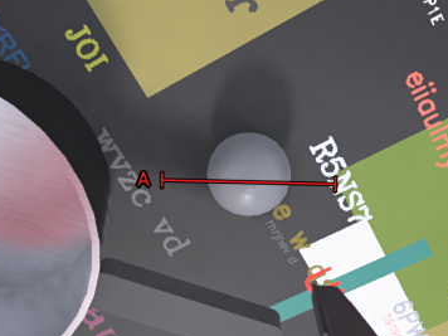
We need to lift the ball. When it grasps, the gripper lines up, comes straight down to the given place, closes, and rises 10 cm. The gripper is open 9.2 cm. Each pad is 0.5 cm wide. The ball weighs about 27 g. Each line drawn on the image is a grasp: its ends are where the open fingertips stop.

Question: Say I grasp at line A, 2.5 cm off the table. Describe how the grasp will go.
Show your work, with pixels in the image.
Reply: Open fingertips: (162, 180) and (335, 184)
Way in: clear.
The fingers overlap it by 1.9 cm from their tips.
Width at the pads: 4.3 cm
Once gripped, the pads press on it about 10° from head-on.
Weight: about 27 g
Center of mass: (248, 174), 0.3 cm horizontally from the middle of where it's gripped
The pads can hold that.
Answer: It's held firmly, and lifts cleanly.
